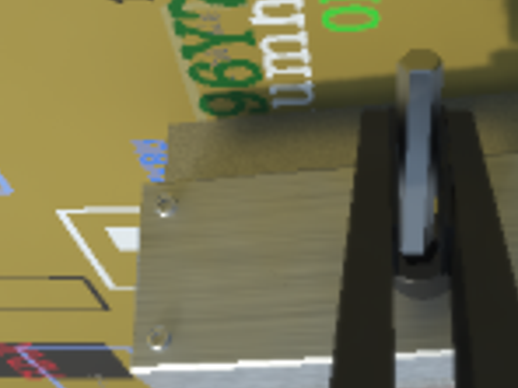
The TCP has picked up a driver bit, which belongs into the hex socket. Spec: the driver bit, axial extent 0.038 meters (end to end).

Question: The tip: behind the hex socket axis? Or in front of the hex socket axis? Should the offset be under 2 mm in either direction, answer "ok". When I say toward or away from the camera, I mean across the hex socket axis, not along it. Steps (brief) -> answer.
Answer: Tip at (412, 242), hex socket at (418, 245)
Gap along the axis ≈ 2.3 mm
Pushed straight in, it lands at (413, 247)
Its miss has a component of 0.4 px toward the viewer
Scale that way ≈ 5.6 px/mm
Offset = 0.4 / 5.6 = 0.1 mm
=> ok
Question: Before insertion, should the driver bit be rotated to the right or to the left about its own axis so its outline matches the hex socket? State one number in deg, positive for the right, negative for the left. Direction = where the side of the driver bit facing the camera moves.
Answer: 0
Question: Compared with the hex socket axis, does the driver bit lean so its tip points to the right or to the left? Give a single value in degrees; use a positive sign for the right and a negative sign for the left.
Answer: -12
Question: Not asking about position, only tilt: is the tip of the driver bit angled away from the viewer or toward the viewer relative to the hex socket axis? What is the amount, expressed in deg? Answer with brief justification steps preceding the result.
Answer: Tip at (412, 242)
30 mm back along its center line: (418, 103)
If it were straight, that would be at (389, 161)
The difference has a component of 55.9 px away from the viewer
At about 6.26 px/mm, that's 55.9 / 6.26 = 8.9 mm
Its back end leans asin(8.9 / 30) = 17° that way, so its tip points toward the viewer
=> 17° toward
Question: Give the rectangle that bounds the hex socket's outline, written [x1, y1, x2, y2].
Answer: [398, 227, 439, 264]
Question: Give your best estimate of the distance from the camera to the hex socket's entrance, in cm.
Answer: 17.6 cm
